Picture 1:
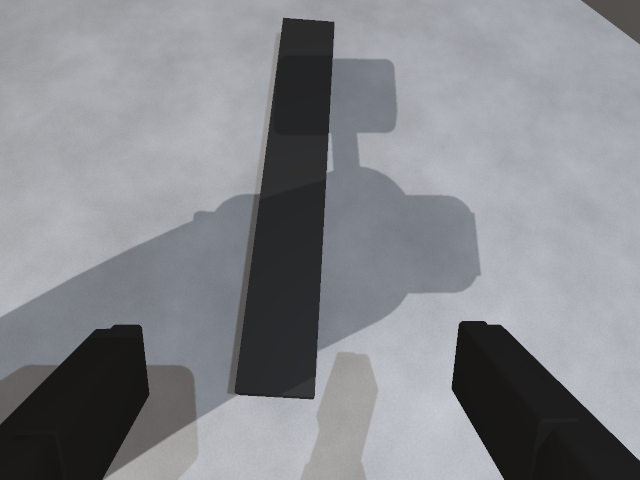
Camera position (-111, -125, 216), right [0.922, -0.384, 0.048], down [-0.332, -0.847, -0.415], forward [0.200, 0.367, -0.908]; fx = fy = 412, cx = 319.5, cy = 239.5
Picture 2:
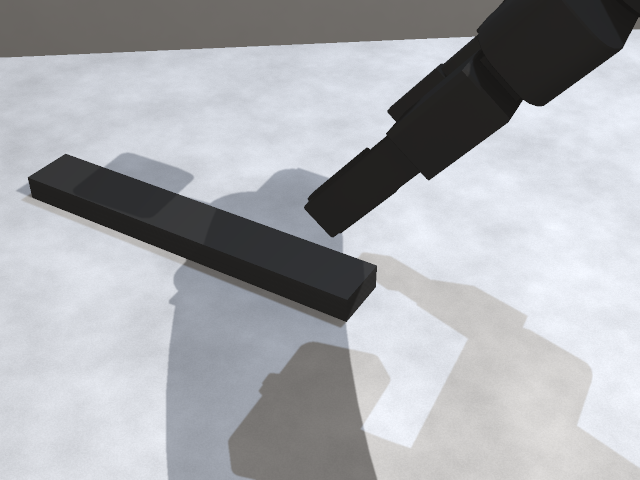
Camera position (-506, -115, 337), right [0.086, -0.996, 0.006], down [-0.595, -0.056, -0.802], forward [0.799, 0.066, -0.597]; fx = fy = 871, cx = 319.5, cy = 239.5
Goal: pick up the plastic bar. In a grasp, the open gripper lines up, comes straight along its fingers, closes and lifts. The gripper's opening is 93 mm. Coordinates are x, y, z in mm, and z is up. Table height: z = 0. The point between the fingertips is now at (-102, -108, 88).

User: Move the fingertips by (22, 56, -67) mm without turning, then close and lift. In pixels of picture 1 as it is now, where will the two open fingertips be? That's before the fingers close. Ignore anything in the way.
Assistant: (209, 258) and (391, 257)

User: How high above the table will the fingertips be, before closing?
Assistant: 21 mm

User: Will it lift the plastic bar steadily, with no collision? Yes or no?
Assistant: Yes
